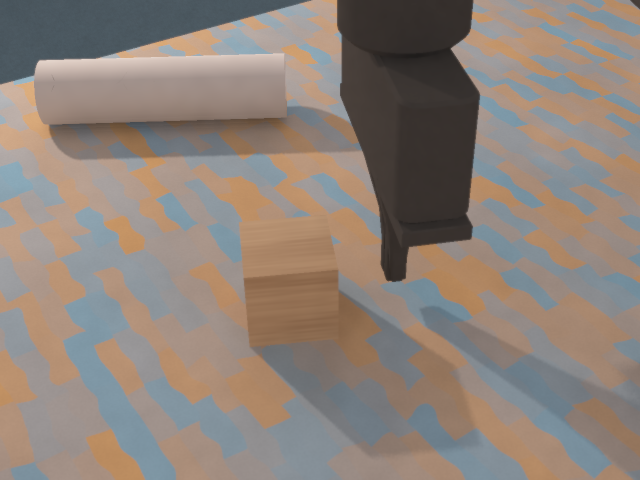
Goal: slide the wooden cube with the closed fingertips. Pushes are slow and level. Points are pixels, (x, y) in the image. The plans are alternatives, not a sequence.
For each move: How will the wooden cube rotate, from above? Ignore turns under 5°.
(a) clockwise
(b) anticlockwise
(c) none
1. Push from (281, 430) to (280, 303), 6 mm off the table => a
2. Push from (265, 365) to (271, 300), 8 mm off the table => a
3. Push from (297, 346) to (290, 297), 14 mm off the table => c
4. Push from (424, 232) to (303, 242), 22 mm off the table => b
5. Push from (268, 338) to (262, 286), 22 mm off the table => a
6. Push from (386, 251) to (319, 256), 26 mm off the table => c
